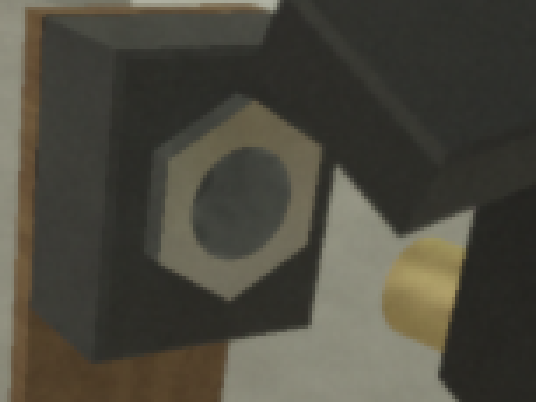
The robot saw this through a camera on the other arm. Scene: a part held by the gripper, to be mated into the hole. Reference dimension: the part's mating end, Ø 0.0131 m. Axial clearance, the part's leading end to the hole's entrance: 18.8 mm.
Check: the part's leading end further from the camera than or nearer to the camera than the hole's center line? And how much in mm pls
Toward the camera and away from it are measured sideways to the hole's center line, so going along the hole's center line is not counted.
16.8 mm further

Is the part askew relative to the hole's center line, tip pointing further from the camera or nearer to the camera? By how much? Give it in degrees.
2° nearer
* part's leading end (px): (419, 286)
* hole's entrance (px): (241, 204)
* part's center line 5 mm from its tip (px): (448, 298)
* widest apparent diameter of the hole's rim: 120 px
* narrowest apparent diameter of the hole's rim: 91 px
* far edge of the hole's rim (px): (280, 225)
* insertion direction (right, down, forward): [-0.48, -0.42, 0.77]
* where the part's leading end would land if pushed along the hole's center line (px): (329, 236)
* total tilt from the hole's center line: 6°
